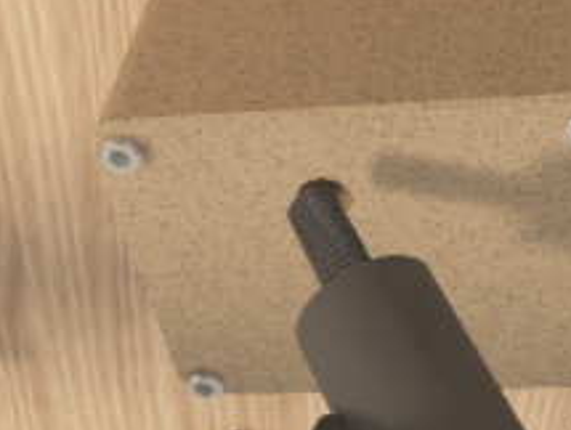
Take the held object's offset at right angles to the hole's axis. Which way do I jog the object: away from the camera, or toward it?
away
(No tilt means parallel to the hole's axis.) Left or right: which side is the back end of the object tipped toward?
Right
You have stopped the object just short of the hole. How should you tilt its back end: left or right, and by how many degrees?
Left, 29°
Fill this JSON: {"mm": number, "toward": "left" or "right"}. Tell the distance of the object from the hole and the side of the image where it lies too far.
{"mm": 1.8, "toward": "left"}
